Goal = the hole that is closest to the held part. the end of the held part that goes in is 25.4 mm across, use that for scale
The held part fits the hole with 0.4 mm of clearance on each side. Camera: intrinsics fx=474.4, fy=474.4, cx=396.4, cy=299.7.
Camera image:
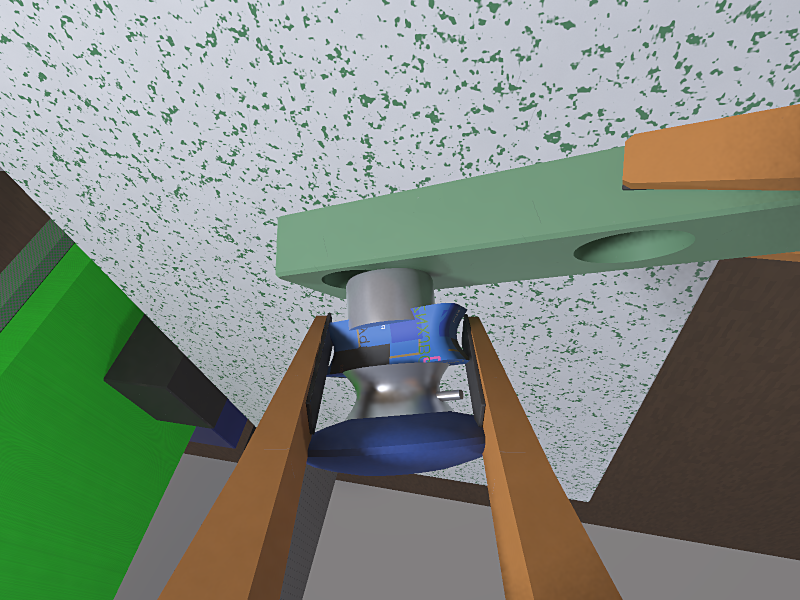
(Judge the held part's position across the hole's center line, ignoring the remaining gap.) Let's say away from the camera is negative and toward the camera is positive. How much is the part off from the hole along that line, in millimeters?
+5 mm
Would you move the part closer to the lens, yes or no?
No
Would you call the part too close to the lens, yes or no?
Yes
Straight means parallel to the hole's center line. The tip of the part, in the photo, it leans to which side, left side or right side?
left
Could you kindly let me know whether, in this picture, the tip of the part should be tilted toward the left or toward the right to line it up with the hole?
The tip should be tilted toward the right.
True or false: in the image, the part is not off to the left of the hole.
True
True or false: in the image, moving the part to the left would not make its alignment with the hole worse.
True
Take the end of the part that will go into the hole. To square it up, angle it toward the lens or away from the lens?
Toward the lens
